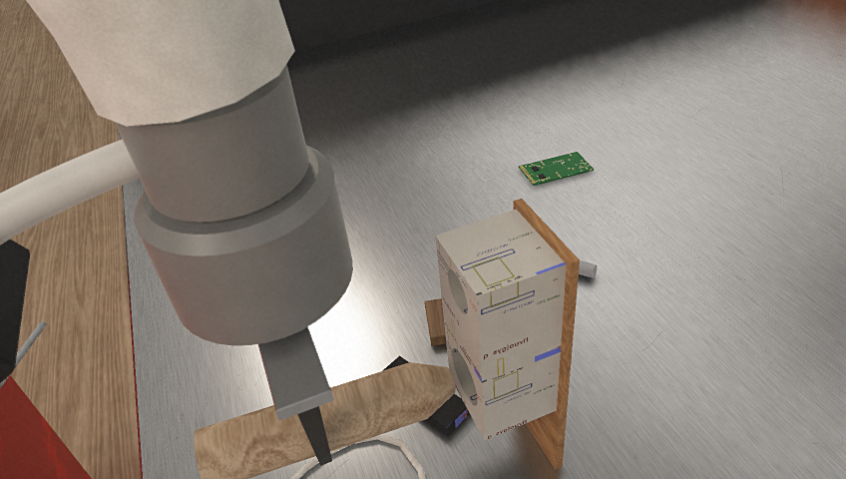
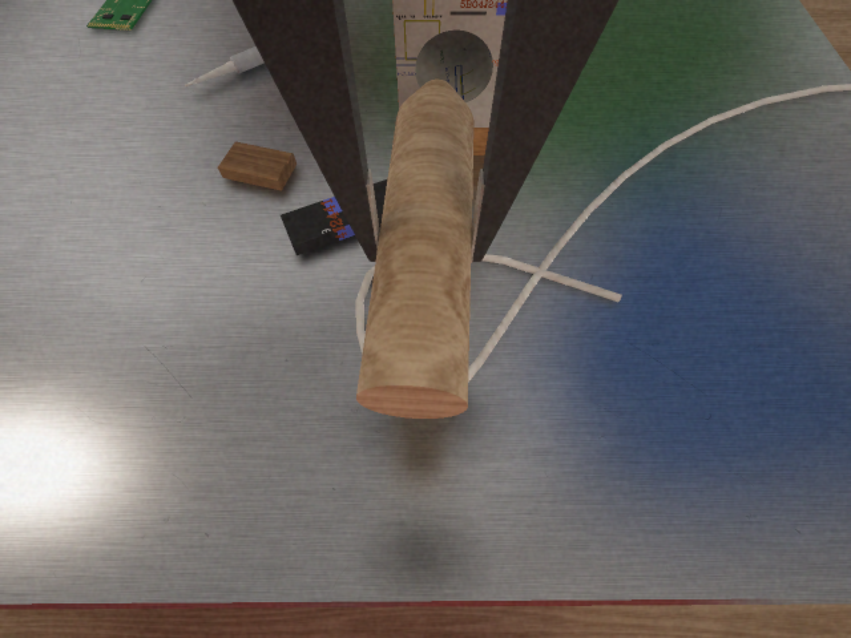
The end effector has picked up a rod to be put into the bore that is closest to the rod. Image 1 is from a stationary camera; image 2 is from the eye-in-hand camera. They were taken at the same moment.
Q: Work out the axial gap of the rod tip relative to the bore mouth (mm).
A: 5.2
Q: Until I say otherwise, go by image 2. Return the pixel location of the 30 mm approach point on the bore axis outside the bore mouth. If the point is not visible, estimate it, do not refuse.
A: [456, 121]
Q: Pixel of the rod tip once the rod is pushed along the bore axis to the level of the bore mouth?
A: [437, 87]
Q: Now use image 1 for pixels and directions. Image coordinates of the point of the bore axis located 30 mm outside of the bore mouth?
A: [410, 397]
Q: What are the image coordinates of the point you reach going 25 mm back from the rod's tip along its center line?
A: [406, 394]
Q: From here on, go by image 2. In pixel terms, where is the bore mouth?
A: [453, 70]
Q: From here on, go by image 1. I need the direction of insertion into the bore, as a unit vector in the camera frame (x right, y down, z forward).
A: [0.92, -0.30, 0.23]
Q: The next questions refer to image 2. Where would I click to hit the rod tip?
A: [437, 95]
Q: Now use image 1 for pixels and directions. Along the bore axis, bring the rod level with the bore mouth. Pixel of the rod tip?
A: [459, 376]
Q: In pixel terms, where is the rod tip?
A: [450, 379]
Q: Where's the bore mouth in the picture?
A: [464, 376]
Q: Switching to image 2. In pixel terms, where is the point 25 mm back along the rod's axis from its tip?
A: [434, 137]
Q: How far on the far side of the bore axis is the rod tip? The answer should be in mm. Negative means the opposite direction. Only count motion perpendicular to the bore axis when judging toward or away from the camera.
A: 6.7
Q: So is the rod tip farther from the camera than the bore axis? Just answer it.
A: yes
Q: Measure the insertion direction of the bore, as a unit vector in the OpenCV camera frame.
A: [0.00, -0.89, 0.46]
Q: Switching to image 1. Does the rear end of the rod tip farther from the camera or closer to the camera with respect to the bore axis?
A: farther
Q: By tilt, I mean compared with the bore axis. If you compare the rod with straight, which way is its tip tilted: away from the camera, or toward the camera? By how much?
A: Toward the camera, 2.1 degrees
